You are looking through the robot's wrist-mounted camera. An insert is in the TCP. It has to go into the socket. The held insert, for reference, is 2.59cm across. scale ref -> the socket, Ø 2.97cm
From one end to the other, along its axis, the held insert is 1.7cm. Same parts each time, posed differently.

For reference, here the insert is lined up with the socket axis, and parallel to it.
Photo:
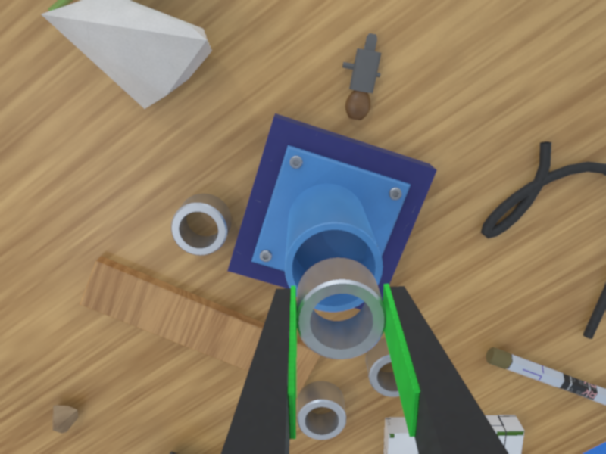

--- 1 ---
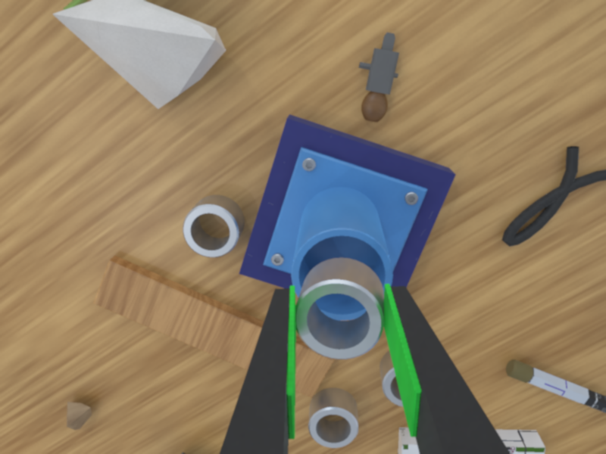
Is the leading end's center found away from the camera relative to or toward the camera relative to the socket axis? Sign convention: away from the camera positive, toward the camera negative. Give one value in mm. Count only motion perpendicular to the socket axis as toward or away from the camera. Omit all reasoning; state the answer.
-0.1

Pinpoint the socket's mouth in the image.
(341, 276)

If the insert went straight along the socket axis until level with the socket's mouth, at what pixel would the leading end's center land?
(341, 276)

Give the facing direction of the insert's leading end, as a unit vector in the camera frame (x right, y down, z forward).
[0.15, -0.33, 0.93]

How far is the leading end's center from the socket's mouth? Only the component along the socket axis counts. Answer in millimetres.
14.8 mm

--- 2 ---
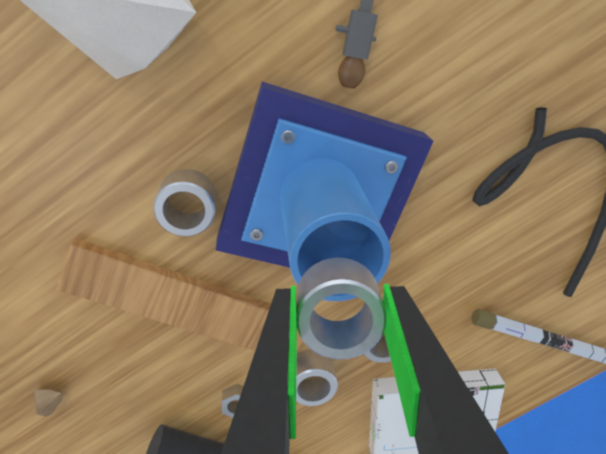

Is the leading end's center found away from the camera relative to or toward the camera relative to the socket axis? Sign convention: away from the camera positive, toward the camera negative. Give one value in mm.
3.0

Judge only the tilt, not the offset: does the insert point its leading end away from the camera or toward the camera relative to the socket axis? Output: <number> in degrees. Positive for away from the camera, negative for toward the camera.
9

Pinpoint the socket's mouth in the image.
(340, 259)

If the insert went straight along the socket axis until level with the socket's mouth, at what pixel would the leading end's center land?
(330, 270)

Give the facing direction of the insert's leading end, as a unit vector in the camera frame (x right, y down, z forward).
[0.00, -0.33, 0.95]

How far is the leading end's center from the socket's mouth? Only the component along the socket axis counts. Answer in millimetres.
15.3 mm

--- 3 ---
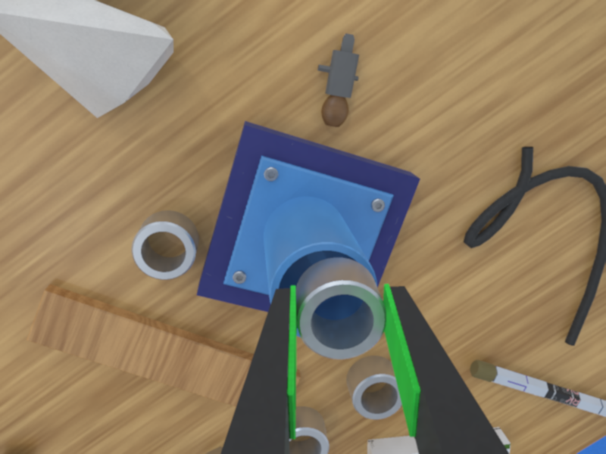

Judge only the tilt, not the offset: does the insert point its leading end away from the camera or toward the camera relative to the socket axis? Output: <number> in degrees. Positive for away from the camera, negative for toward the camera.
-1

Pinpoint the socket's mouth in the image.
(324, 293)

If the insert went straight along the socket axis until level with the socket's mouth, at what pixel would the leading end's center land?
(334, 292)

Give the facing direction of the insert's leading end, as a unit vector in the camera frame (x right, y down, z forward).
[-0.05, -0.35, 0.94]

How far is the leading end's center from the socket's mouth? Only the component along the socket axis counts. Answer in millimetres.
1.9 mm

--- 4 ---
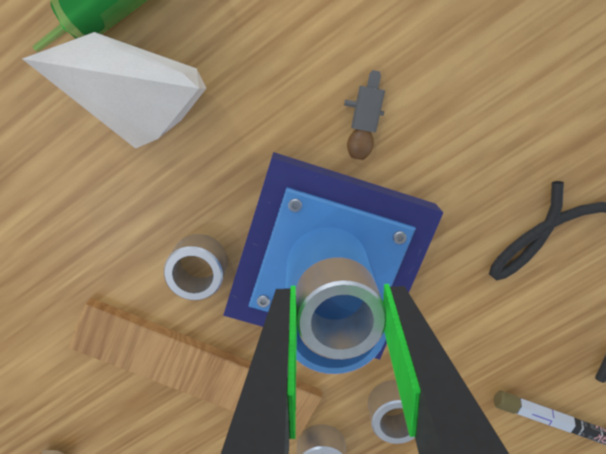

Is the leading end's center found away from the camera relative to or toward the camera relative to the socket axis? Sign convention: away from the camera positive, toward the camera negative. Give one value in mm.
-14.7

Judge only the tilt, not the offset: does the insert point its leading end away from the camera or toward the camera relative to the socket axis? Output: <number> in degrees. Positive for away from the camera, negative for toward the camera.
-2

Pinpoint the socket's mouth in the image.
(335, 330)

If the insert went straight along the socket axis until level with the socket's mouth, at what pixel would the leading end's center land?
(335, 289)

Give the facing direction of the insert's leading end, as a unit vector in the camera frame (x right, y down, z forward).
[-0.05, -0.35, 0.93]

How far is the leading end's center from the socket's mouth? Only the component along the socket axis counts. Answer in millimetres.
3.5 mm

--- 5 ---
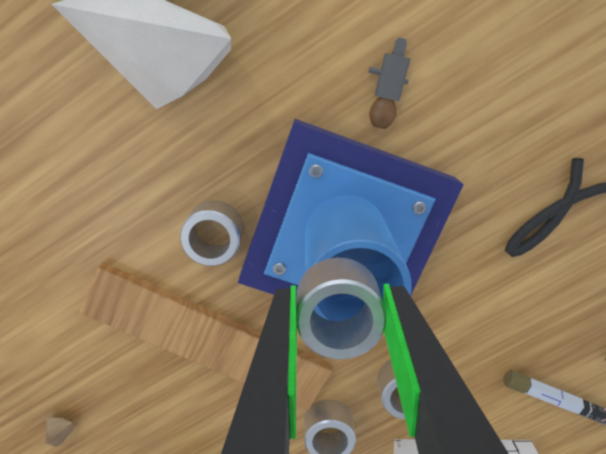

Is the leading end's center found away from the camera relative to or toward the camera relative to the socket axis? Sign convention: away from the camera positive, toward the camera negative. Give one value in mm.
-2.7

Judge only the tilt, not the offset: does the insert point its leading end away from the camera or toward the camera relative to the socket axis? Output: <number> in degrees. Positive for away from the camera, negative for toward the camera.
0

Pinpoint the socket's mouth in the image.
(358, 289)

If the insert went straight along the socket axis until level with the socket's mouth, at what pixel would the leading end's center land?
(336, 286)

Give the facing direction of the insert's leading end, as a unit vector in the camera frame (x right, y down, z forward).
[0.00, -0.33, 0.95]

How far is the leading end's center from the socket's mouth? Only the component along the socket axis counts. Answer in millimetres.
6.8 mm
